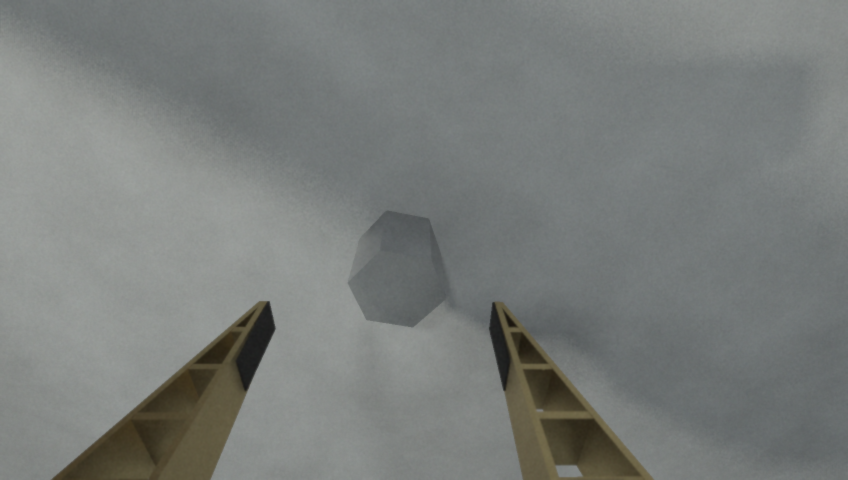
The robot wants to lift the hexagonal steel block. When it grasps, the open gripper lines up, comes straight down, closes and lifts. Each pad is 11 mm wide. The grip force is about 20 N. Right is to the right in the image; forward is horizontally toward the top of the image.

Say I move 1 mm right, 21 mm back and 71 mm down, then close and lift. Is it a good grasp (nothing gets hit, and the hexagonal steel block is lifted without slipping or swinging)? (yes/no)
yes

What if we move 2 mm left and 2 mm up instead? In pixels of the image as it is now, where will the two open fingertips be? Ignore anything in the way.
[262, 319] and [483, 320]

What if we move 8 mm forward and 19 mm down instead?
[286, 257] and [483, 258]

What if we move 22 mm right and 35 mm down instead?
[361, 253] and [532, 254]

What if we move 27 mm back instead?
[288, 378] and [483, 378]

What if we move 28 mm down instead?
[299, 264] and [479, 265]

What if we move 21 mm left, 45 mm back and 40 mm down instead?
[274, 335] and [421, 335]

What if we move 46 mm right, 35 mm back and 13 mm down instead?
[427, 364] and [600, 364]
